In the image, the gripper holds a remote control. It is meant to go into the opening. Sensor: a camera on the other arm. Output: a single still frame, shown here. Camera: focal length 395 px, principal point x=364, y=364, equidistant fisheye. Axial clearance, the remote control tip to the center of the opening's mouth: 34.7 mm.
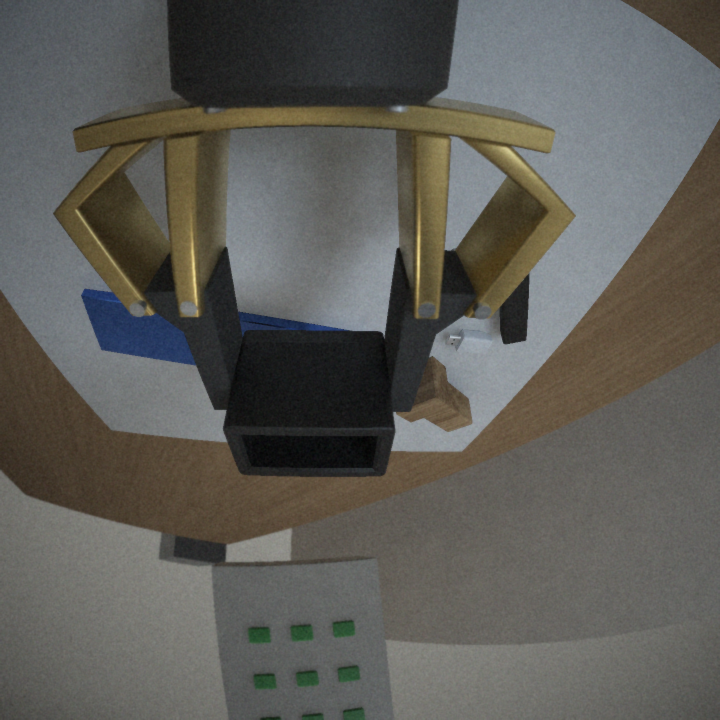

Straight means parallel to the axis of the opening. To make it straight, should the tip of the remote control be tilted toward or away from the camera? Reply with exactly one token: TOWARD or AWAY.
AWAY

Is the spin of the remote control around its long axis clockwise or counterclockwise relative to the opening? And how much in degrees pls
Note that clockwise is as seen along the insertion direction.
Clockwise, 9°

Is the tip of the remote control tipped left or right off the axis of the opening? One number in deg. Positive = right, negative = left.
-5

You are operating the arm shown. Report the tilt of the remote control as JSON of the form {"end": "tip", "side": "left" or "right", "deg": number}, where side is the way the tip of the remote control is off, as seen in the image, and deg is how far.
{"end": "tip", "side": "left", "deg": 5}

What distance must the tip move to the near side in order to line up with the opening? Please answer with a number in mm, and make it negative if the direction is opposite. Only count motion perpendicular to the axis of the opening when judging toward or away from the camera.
-3.7

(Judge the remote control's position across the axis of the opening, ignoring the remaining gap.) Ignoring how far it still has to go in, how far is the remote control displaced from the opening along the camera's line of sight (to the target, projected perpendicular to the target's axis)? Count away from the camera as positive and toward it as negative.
-3.7 mm

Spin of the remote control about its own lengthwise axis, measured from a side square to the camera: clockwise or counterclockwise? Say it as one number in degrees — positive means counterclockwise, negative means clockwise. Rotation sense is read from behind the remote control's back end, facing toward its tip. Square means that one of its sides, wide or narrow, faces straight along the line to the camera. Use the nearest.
-4
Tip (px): x=292, y=562
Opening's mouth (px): x=310, y=455
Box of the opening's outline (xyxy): [239, 436, 378, 470]
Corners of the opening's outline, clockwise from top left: x=239, y=436, x=378, y=438, x=372, y=470, x=251, y=469
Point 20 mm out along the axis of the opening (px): x=308, y=516
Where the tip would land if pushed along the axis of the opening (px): x=296, y=448
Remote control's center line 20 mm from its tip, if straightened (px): x=291, y=637
